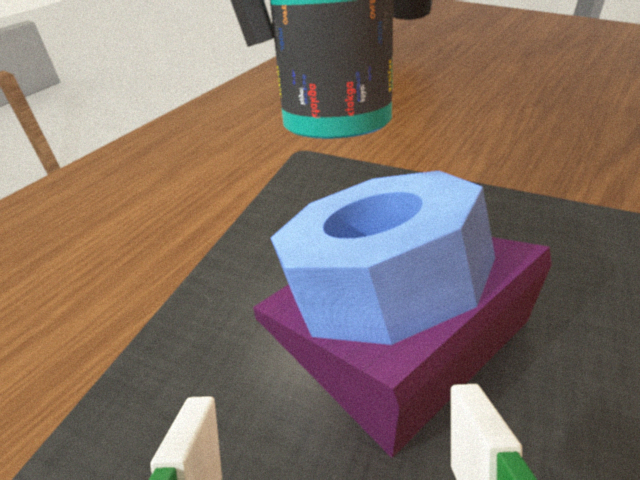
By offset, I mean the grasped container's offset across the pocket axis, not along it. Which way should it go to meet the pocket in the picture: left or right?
Right
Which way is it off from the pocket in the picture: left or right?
Left
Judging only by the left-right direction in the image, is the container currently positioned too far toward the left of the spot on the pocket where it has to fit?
Yes
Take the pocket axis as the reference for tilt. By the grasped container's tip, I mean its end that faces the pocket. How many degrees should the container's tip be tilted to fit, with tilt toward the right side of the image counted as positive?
13°
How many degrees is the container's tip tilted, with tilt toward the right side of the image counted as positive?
-13°
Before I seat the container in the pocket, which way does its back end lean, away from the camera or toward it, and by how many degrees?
Toward the camera, by 7 degrees.
